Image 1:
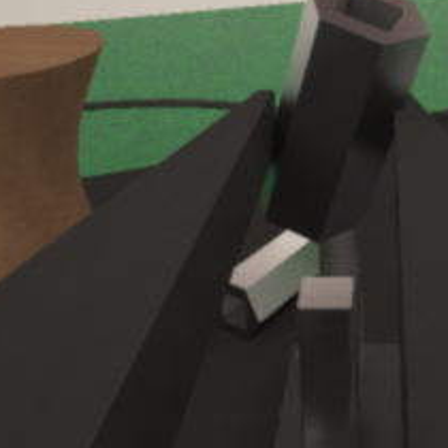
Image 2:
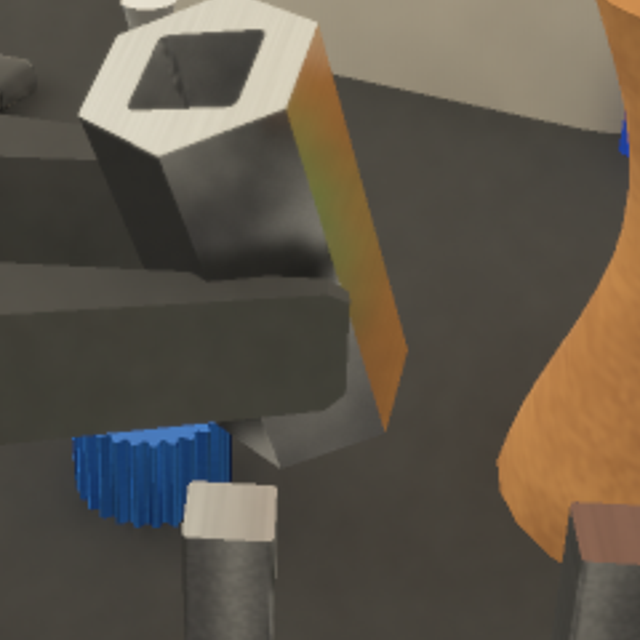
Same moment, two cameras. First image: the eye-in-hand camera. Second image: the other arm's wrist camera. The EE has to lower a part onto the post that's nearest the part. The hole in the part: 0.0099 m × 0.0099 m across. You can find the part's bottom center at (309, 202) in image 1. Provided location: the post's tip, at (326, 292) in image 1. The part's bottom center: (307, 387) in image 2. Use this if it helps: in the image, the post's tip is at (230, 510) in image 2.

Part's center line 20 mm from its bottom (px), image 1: (336, 117)
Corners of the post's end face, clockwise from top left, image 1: (302, 277), (353, 277), (351, 308), (296, 308)
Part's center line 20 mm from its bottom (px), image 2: (260, 251)
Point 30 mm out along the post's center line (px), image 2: (230, 262)
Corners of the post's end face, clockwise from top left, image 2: (189, 481), (277, 485), (274, 542), (181, 536)
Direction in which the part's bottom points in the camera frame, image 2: [0.35, 0.67, 0.65]
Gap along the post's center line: 13.9 mm
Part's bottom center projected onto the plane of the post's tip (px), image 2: (304, 495)
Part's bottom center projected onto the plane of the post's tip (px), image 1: (311, 268)
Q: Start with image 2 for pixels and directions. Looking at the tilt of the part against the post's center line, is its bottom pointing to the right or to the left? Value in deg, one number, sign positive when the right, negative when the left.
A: 14
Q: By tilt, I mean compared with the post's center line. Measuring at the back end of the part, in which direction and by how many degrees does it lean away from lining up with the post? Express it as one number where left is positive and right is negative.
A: +14°
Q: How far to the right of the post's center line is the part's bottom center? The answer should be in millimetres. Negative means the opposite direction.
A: 7.8
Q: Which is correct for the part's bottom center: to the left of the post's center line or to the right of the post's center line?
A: Right
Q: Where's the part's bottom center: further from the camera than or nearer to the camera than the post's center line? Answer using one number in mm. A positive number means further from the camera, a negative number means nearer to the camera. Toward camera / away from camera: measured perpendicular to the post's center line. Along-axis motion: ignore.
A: 3.2
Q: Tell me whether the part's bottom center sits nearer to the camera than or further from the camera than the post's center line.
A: Further
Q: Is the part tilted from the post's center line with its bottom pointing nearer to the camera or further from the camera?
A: Further
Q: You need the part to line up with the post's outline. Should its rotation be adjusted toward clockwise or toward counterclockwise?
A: It should be adjusted toward counterclockwise.
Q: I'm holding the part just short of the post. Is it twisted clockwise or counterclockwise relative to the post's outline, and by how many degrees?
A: Clockwise, 15 degrees.
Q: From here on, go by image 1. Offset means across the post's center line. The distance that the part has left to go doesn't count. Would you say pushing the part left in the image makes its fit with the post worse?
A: Yes
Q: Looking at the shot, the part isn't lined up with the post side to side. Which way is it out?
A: Left
